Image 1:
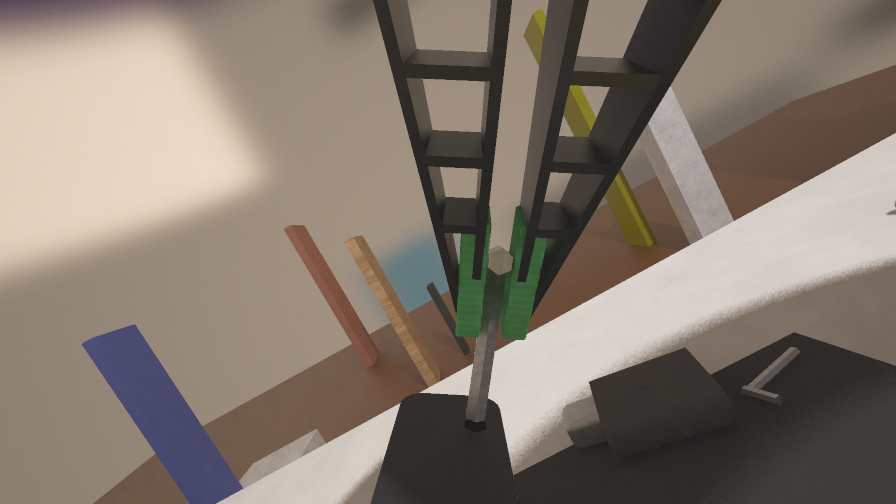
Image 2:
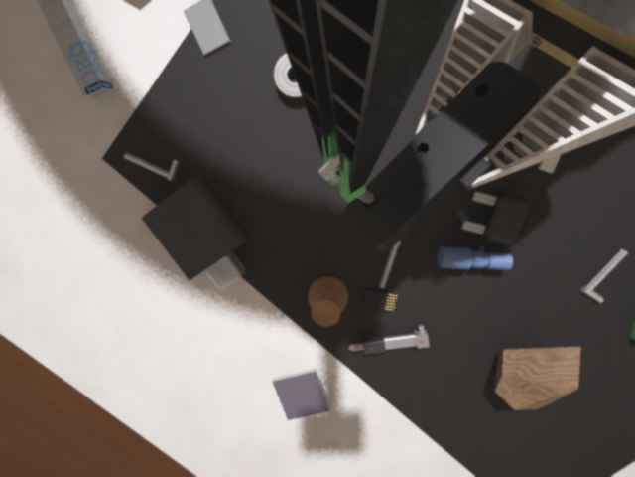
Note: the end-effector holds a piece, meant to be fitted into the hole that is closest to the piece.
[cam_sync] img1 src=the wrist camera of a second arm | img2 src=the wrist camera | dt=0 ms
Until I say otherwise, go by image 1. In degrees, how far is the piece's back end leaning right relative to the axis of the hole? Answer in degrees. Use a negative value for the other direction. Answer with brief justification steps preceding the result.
Tip at (475, 417)
30 mm back along its center line: (492, 295)
If it were straight, that would be at (482, 295)
The difference has a component of 10.0 px right
At about 4.36 px/mm, that's 10.0 / 4.36 = 2.3 mm
Its back end leans asin(2.3 / 30) = 4° that way, so its tip points left
So: +4
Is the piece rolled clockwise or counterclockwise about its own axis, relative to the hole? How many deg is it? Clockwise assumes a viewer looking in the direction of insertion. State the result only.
4° clockwise
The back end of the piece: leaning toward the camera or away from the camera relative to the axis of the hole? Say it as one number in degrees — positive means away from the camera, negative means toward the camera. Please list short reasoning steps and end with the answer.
Tip at (475, 417)
30 mm back along its center line: (492, 295)
If it were straight, that would be at (482, 295)
The difference has a component of 1.7 px away from the camera
At about 1.01 px/mm, that's 1.7 / 1.01 = 1.7 mm
Its back end leans asin(1.7 / 30) = 3° that way, so its tip points toward the camera
So: +3
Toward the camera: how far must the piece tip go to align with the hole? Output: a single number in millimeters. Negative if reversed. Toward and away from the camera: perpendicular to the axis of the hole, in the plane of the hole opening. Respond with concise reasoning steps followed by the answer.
Image 1: tip at (475, 417), hole at (475, 425)
Image 2: tip at (369, 198), hole at (368, 201)
Let g be the gap along the axis, d the offset away from image 1's camera, and s the offset to the right in image 1
s ≈ -0.2 mm
In image 1 it looks 1.7 mm out along the axis: 0.85 g + 0.53 d = 1.7
In image 2 it looks -1.2 mm across the axis (down is positive): 0.98 d - 0.22 s = -1.2
Solving: g = 2.8 mm, d = -1.3 mm
So: -1.3
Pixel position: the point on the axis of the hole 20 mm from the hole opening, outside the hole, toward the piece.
(480, 347)
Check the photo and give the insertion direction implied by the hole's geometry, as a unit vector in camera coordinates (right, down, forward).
[-0.05, 0.99, 0.14]
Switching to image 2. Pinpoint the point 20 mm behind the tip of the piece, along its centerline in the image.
(350, 185)
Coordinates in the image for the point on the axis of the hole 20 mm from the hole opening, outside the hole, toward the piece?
(354, 190)
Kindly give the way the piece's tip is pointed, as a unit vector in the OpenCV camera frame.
[0.52, 0.18, 0.83]
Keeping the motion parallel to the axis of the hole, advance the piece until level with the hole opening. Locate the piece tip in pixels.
(371, 200)
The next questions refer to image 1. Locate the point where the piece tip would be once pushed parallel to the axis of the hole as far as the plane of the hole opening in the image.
(474, 428)
